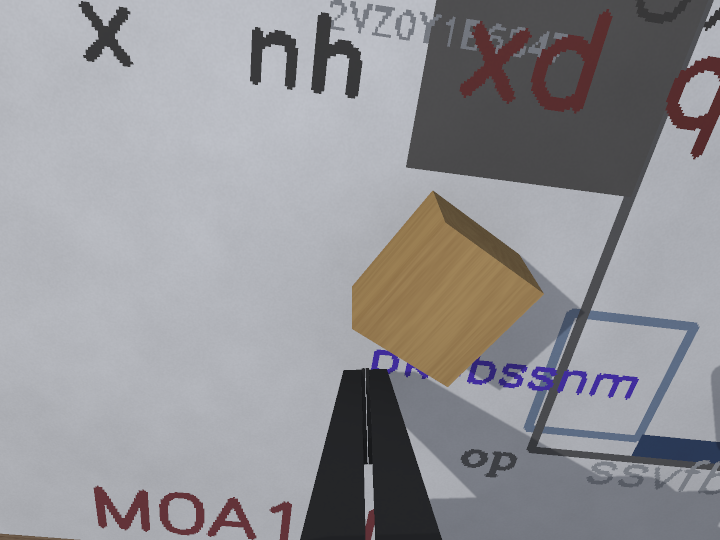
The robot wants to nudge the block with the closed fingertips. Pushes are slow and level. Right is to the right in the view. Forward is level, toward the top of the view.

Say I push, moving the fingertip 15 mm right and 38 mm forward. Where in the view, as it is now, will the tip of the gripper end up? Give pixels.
(414, 284)

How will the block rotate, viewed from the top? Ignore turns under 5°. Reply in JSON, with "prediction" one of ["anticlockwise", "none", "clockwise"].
{"prediction": "clockwise"}
